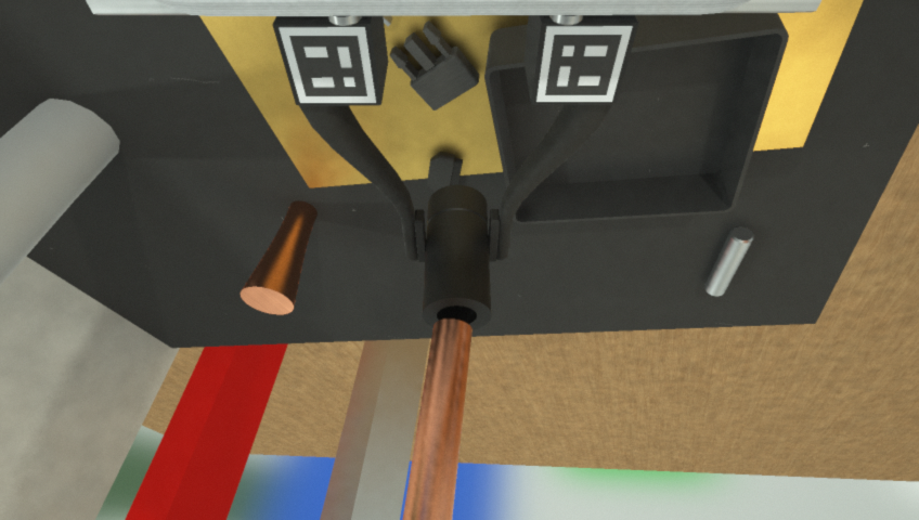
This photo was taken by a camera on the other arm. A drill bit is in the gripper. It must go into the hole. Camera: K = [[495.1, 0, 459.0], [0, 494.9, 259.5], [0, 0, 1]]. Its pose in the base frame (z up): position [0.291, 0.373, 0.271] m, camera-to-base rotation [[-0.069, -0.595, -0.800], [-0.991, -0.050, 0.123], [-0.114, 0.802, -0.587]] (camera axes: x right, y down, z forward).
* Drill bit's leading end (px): (453, 325)
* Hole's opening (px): (456, 316)
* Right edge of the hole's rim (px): (477, 316)
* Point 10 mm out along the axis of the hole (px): (456, 350)
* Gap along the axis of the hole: 2 mm
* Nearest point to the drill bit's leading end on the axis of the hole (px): (456, 322)
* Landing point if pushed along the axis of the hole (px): (453, 318)
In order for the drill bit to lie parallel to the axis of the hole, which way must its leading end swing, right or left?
Left
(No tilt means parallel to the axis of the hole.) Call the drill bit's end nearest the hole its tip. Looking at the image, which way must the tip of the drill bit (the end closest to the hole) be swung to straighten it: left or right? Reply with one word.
left
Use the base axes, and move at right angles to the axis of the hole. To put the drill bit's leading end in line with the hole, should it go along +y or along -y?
-y
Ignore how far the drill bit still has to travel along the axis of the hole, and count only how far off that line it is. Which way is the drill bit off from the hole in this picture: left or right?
left
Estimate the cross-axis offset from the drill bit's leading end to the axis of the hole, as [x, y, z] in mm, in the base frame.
[1.2, -1.0, -0.1]
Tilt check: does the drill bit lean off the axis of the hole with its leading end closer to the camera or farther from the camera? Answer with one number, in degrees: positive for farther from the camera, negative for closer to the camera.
0
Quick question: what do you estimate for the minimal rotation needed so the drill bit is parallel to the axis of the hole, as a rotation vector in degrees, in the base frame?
[6, -1, 0]
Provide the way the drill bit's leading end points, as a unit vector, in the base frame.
[0.00, 0.00, -1.00]
